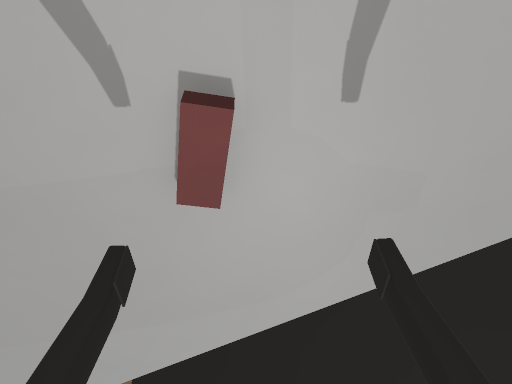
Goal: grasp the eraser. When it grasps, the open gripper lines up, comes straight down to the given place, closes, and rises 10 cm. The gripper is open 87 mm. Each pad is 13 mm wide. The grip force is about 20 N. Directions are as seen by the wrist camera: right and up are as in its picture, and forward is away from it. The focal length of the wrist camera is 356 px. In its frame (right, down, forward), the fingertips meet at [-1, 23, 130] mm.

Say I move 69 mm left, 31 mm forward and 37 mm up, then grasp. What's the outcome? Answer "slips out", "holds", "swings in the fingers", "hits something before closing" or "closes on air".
hits something before closing

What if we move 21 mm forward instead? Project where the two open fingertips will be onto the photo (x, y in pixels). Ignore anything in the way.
[149, 248] and [354, 242]

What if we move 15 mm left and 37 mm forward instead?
[126, 243] and [312, 238]

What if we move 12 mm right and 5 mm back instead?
[163, 259] and [409, 252]

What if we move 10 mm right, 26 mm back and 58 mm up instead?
[134, 74] and [431, 68]

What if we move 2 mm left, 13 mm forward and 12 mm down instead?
[138, 281] and [355, 274]

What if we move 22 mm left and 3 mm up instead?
[72, 249] and [311, 242]
